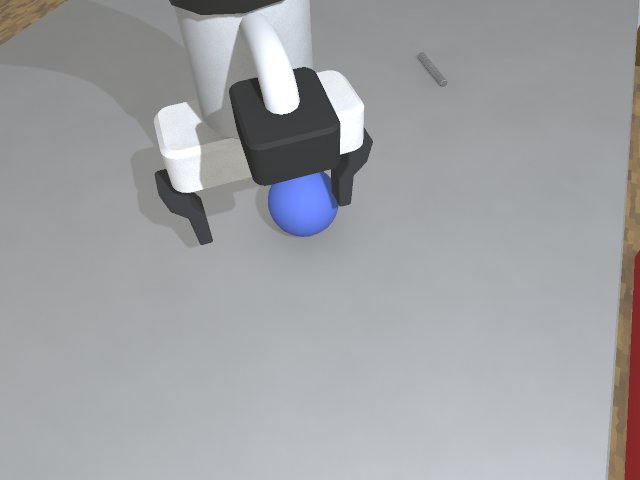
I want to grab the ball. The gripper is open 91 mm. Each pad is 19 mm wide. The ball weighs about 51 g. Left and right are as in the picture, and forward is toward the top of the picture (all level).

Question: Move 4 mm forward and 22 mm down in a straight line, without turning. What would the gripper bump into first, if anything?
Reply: The ball
